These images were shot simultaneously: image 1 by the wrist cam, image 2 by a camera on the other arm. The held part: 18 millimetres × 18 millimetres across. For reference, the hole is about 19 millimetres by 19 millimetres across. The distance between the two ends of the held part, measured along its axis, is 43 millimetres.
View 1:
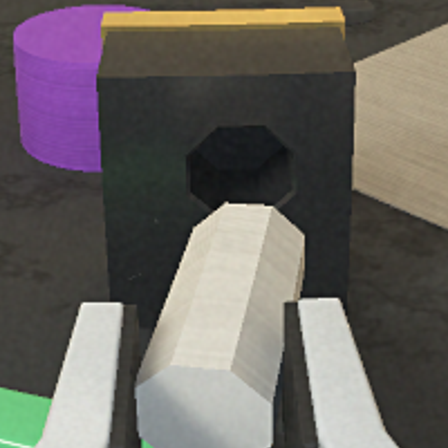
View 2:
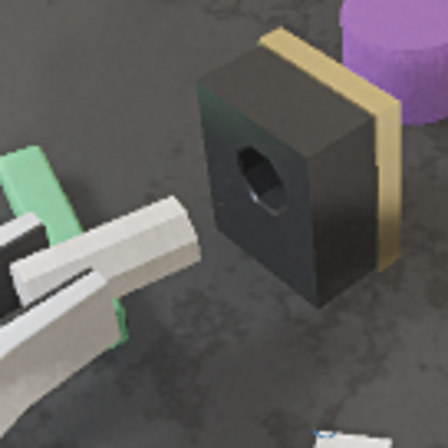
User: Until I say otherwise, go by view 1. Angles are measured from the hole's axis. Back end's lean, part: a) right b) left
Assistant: b
